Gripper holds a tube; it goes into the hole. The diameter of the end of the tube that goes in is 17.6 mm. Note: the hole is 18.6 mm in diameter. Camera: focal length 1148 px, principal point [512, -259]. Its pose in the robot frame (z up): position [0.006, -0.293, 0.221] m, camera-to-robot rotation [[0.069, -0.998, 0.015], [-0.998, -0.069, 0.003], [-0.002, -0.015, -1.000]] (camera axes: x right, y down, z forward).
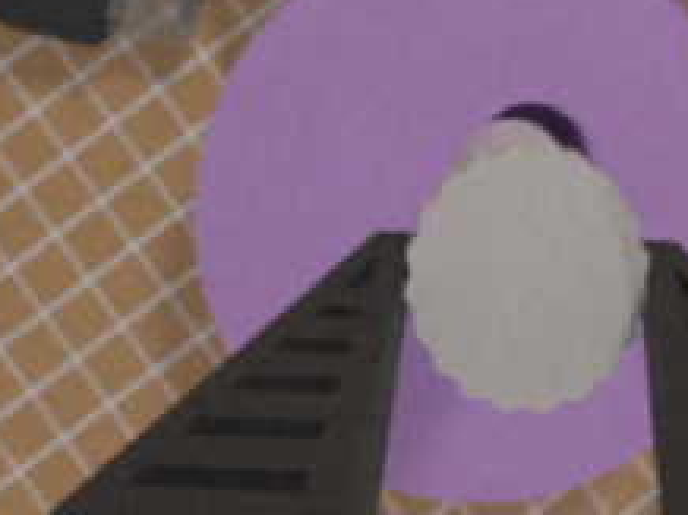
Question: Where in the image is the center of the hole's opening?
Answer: [530, 162]
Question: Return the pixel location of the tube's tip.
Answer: [509, 182]
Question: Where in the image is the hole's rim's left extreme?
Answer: [473, 162]
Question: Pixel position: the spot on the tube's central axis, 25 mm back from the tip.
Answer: [514, 208]
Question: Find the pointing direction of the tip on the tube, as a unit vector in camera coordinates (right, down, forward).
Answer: [-0.03, 0.24, 0.97]
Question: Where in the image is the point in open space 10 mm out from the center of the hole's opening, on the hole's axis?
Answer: [531, 184]
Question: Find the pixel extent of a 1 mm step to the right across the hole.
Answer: 6.2
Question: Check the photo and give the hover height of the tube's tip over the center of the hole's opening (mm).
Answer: 20.7
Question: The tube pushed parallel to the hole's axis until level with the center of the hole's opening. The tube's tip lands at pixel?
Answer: [509, 135]
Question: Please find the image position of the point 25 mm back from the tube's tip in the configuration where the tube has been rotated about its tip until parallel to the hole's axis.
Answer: [508, 257]
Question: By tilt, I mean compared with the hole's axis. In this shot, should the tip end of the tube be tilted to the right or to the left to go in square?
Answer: It should be tilted to the right.
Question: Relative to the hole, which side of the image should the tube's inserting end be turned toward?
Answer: Right
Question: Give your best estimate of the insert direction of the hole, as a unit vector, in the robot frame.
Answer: [0.00, 0.00, -1.00]
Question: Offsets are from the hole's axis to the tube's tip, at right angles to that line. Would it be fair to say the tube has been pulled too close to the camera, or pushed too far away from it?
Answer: pulled
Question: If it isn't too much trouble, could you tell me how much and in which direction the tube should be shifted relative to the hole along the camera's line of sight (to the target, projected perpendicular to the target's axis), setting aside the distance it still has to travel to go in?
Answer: 4.3 mm away from the camera
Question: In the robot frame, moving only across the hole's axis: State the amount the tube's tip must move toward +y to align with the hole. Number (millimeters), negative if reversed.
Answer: -3.6
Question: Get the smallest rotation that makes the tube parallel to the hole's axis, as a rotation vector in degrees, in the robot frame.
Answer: [-1, -13, 0]
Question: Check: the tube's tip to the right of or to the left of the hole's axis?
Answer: Left
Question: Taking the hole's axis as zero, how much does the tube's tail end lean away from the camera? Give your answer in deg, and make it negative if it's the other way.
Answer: -13
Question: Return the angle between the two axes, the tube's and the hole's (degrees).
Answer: 13
